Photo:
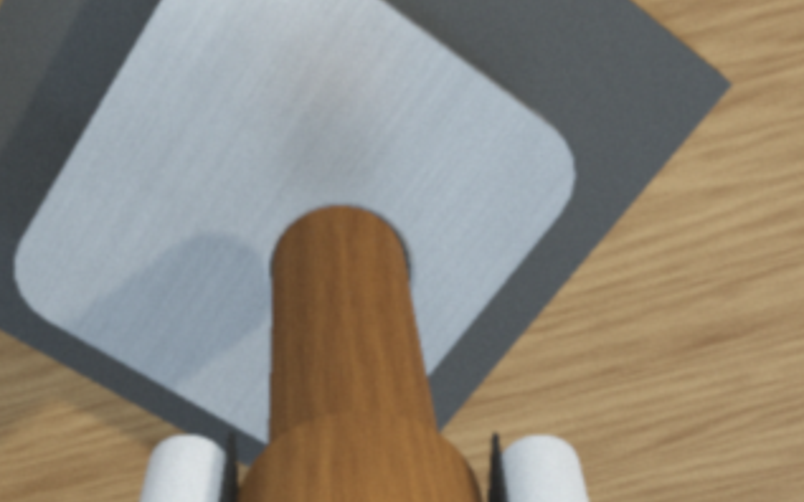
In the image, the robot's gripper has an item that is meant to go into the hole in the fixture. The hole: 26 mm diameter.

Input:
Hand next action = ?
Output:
Shift the item 13.4 mm away from the camera. Then guide it straight in.
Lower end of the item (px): [339, 269]
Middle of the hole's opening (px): [339, 276]
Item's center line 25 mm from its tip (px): [344, 341]
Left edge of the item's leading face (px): [272, 274]
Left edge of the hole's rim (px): [268, 281]
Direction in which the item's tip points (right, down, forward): [-0.05, -0.56, 0.82]
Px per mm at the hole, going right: 5.5
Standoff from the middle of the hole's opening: 28.1 mm
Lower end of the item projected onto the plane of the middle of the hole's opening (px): [333, 204]
